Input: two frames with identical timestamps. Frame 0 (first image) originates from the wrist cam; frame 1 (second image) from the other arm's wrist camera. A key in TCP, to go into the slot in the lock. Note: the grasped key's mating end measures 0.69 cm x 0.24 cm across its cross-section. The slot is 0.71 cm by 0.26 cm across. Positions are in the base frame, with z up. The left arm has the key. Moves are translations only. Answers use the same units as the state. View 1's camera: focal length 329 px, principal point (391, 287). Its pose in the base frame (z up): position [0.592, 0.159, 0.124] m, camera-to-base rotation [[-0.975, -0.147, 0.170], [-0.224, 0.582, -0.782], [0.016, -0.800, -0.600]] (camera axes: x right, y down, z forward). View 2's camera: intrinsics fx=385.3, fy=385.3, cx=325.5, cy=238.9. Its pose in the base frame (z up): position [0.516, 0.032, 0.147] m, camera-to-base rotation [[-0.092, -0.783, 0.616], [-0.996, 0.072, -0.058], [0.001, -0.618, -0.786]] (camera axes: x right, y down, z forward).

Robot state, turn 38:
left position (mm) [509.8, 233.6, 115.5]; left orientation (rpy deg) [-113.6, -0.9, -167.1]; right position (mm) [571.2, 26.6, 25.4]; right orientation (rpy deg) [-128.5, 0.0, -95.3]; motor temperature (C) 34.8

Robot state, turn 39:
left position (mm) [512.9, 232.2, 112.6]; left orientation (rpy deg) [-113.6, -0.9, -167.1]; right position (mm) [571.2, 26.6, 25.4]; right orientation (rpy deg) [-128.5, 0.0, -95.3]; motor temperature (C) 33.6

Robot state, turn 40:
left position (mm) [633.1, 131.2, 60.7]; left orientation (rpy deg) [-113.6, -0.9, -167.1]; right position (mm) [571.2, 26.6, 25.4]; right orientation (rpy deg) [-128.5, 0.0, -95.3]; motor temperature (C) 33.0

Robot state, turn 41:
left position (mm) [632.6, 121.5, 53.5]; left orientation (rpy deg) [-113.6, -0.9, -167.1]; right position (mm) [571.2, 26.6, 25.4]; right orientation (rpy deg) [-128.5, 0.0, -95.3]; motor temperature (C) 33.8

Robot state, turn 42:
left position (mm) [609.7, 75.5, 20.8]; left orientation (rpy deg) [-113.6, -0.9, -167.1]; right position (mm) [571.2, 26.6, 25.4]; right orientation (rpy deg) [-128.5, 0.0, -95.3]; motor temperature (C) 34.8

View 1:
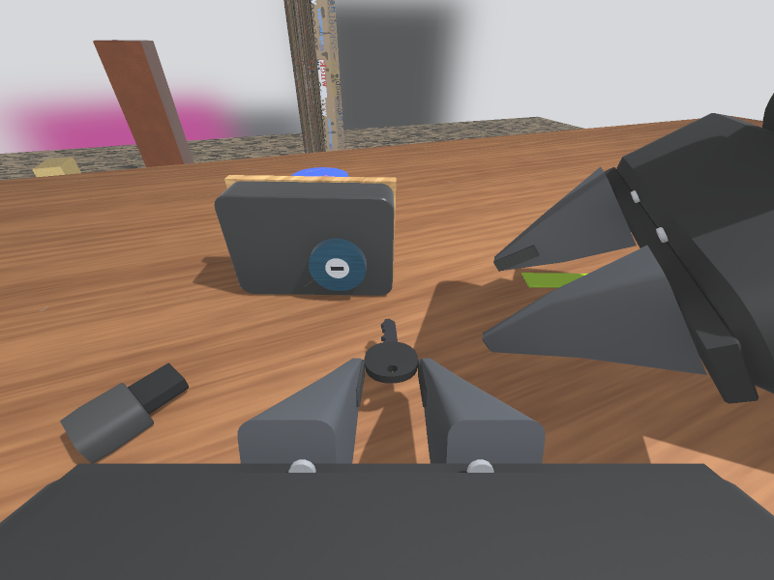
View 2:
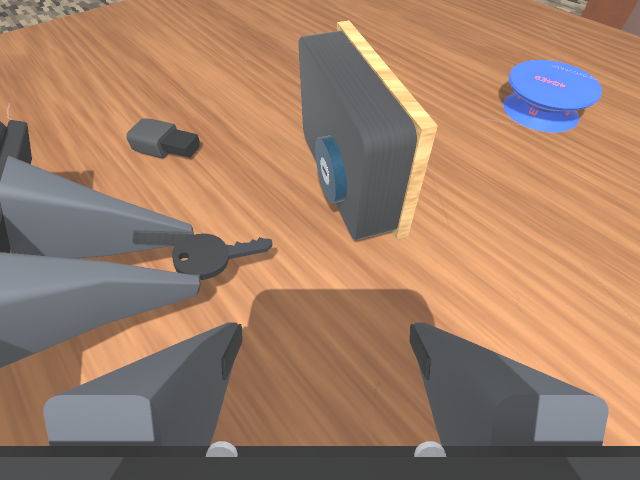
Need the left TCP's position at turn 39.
[512.9, 232.2, 112.6]

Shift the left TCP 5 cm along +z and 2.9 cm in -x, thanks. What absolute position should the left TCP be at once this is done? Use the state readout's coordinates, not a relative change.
[580.7, 75.5, 70.8]
